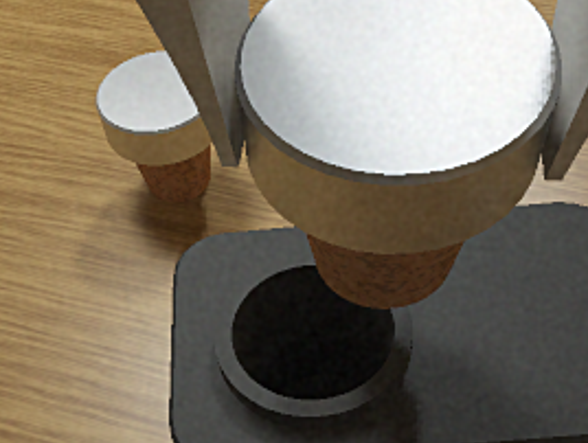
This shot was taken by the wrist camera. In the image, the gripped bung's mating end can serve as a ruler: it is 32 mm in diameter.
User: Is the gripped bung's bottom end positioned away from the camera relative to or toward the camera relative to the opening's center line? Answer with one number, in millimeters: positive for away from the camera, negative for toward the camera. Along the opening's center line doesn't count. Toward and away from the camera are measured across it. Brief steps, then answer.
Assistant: Leading end at (383, 250), opening at (312, 328)
Gap along the axis ≈ 18.3 mm
Pushed straight in, it lands at (382, 308)
Its miss has a component of 18.0 px away from the camera
Scale that way ≈ 4.1 px/mm
Offset = 18.0 / 4.1 = 4.4 mm
Answer: 4.4

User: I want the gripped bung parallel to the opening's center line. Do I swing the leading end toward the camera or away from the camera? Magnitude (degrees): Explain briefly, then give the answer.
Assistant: Leading end at (383, 250)
30 mm back along its center line: (390, 134)
If it were straight, that would be at (386, 125)
The difference has a component of 8.9 px toward the camera
At about 4.54 px/mm, that's 8.9 / 4.54 = 2.0 mm
Its tail end leans asin(2.0 / 30) = 4° that way, so its leading end points away from the camera
Answer: toward, 4 degrees

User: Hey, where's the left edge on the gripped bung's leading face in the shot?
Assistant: (314, 252)

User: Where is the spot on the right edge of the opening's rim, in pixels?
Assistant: (394, 325)

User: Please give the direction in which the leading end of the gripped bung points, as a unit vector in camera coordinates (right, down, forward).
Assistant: [0.06, 0.51, 0.86]
